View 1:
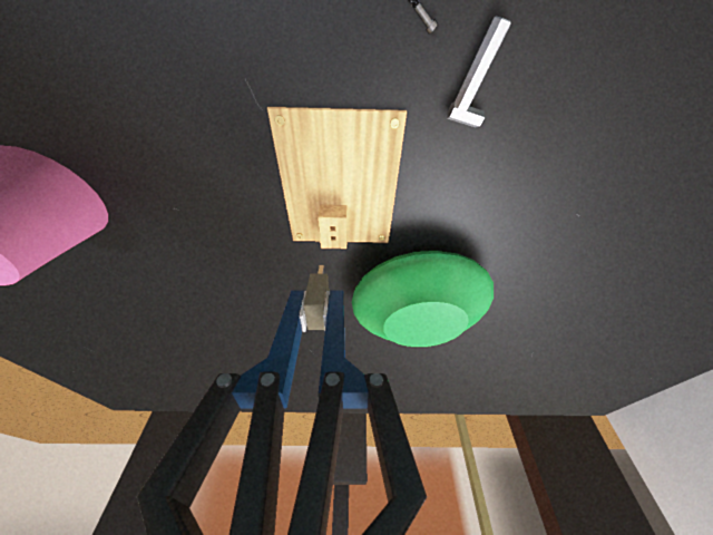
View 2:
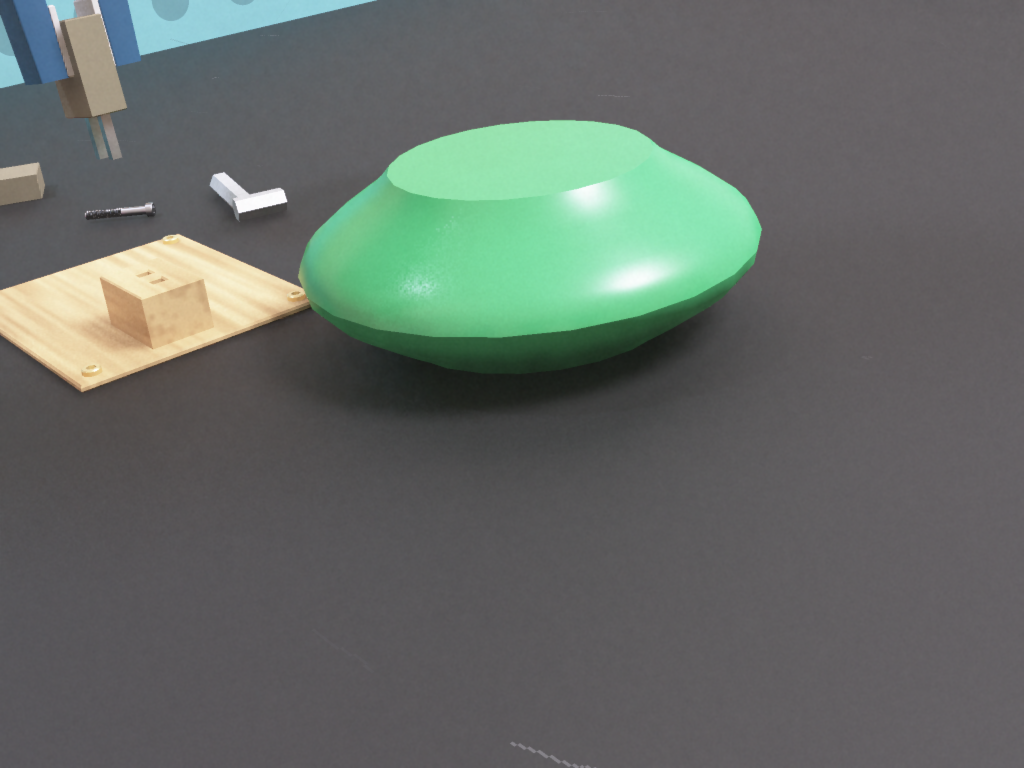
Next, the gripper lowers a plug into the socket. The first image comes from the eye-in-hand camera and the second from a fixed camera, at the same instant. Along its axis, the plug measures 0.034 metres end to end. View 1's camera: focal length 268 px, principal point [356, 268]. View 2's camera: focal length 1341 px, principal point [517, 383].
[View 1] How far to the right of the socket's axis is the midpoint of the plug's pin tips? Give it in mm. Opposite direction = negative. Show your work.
Tip at [322, 272], socket at [332, 233]
Gap along the axis ≈ 33.0 mm
Pushed straight in, it lands at [327, 235]
Its miss has a component of 5.7 px left
Scale that way ≈ 1.55 px/mm
Offset = 5.7 / 1.55 = 3.7 mm
Answer: -3.7
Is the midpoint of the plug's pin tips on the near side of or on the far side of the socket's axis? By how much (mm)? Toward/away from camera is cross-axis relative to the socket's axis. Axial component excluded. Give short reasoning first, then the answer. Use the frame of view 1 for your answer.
View 1: tip at [322, 272], socket at [332, 233]
View 2: tip at [109, 158], socket at [150, 276]
Let g be the gap along the axis, d the offset away from view 1's camera, and s the offset to the right in view 1
s ≈ -3.7 mm
In view 1 it looks 22.3 mm out along the axis: 0.63 g + 0.77 d + 0.01 s = 22.3
In view 2 it looks 30.4 mm out along the axis: 0.95 g - 0.31 d + 0.07 s = 30.4
Solving: g = 32.9 mm, d = 2.1 mm
Answer: far side, 2.1 mm
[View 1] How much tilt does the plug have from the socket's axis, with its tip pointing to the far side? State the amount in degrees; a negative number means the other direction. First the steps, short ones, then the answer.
Tip at [322, 272]
30 mm back along its center line: [316, 312]
If it were straight, that would be at [316, 317]
The difference has a component of 4.9 px to the near side
At about 1.16 px/mm, that's 4.9 / 1.16 = 4.2 mm
Its rear end leans asin(4.2 / 30) = 8° that way, so its tip points to the far side
Answer: 8
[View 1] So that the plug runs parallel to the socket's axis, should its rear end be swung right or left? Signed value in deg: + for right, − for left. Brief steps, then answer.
Tip at [322, 272]
30 mm back along its center line: [316, 312]
If it were straight, that would be at [316, 317]
The difference has a component of 1.1 px left
At about 2.09 px/mm, that's 1.1 / 2.09 = 0.5 mm
Its rear end leans asin(0.5 / 30) = 1° that way, so its tip points right
Answer: 1
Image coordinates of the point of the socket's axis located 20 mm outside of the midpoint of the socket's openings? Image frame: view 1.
[330, 255]
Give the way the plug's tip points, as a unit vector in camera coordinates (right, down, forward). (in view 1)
[0.00, -0.62, 0.78]
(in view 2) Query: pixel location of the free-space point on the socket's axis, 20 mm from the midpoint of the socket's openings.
[133, 203]
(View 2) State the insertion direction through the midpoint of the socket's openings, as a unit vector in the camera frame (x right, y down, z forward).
[0.10, 0.90, 0.43]
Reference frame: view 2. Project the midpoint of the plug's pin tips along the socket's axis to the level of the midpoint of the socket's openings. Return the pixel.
[138, 282]
